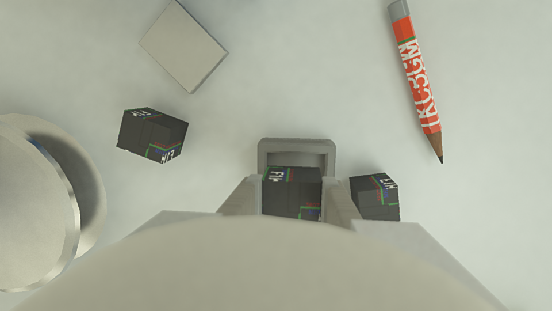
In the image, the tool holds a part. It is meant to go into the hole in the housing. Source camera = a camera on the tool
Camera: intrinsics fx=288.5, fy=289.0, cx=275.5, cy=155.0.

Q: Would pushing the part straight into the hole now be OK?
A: Yes. It's lined up and straight, so slide it straight in.
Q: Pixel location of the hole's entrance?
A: (295, 176)
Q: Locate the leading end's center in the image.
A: (292, 184)
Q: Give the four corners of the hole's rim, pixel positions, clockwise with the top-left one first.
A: (266, 152), (325, 154), (323, 200), (266, 197)
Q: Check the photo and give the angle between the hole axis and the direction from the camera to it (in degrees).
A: 17
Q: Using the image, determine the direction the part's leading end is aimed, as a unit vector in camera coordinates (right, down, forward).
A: [0.08, -0.22, 0.97]
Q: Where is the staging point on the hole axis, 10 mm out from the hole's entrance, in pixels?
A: (294, 181)
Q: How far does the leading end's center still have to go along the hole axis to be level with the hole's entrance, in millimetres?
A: 11 mm
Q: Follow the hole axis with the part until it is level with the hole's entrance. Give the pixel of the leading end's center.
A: (293, 179)
